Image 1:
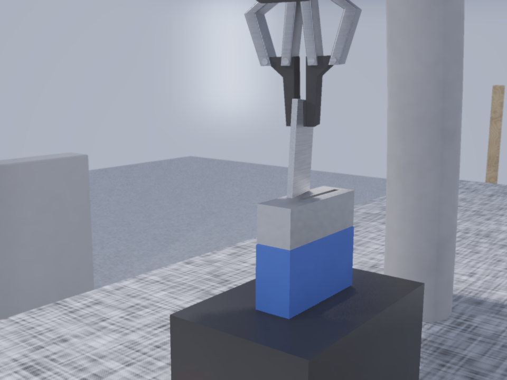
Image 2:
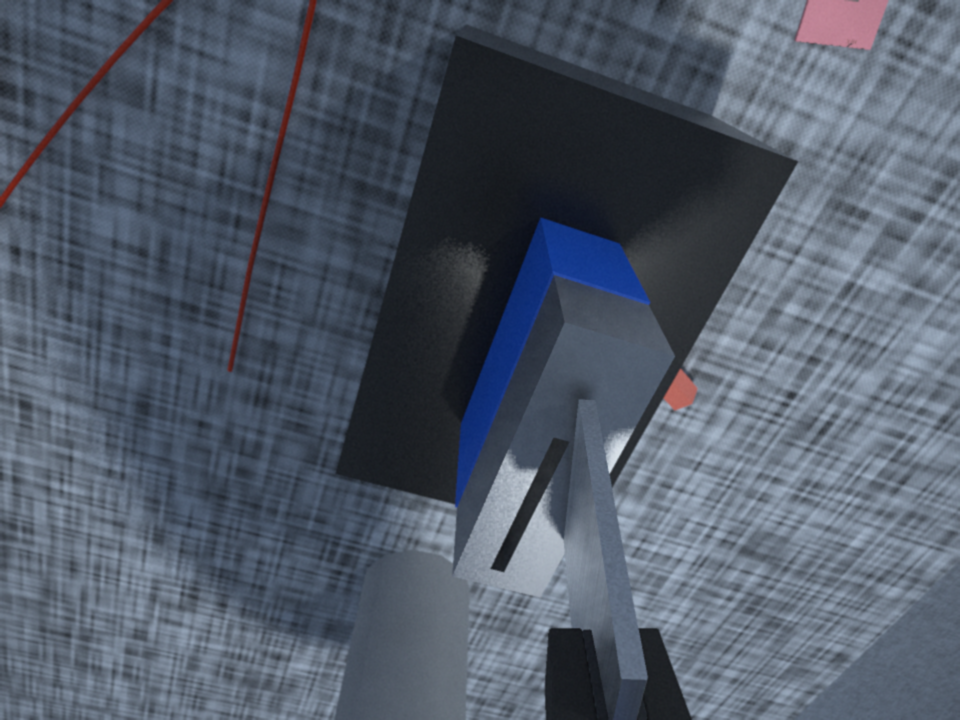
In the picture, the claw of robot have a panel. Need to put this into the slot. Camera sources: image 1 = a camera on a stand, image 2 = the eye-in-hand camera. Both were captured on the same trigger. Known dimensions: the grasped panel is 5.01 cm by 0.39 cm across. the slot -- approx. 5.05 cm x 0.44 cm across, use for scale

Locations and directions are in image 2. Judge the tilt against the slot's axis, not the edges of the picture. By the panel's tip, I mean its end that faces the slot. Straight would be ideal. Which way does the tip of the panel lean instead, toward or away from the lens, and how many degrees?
Toward the lens, 3°

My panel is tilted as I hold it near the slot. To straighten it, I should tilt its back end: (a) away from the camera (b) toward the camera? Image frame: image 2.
b

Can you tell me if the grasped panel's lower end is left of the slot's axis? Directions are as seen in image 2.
no

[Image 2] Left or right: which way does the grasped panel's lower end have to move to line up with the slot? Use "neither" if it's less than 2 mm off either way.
left

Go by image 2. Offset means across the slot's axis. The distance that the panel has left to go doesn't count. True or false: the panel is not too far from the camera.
True

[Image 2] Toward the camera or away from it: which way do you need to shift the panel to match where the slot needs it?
Away

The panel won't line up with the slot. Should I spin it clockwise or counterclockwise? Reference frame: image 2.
Spin it 18° clockwise.

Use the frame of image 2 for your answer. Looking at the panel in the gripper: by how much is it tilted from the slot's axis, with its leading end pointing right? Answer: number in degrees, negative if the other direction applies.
2
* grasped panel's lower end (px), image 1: (298, 194)
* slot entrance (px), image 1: (319, 194)
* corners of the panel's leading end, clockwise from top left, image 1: (286, 197), (304, 190), (309, 190), (292, 198)
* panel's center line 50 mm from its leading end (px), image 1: (302, 125)
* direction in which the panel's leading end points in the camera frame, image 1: [-0.05, 0.99, 0.13]
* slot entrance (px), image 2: (527, 509)
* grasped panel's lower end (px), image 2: (578, 476)
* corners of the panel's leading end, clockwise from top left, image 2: (578, 399), (595, 399), (577, 541), (563, 540)
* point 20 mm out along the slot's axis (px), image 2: (531, 567)
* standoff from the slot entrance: 2 mm
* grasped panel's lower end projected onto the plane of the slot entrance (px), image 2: (577, 471)
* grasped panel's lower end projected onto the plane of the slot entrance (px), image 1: (298, 196)

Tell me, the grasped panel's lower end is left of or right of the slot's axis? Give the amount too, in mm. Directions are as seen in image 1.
left, 15 mm

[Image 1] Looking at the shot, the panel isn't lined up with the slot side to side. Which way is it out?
Left
